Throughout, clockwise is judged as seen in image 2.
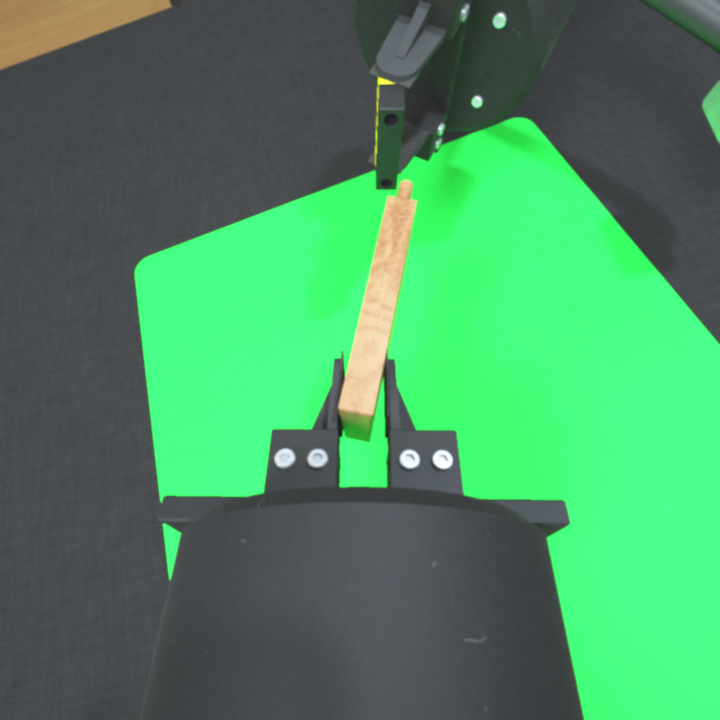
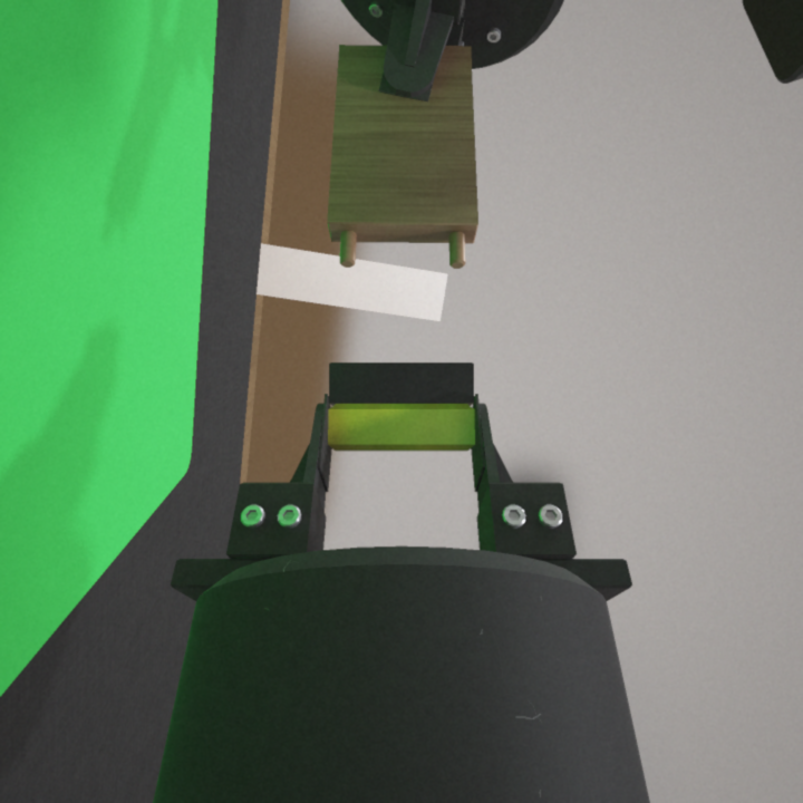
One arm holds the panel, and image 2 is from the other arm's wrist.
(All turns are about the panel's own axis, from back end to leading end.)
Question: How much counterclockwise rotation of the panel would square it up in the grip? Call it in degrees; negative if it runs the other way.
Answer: -0.1
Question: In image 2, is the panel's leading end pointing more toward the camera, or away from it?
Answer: Toward
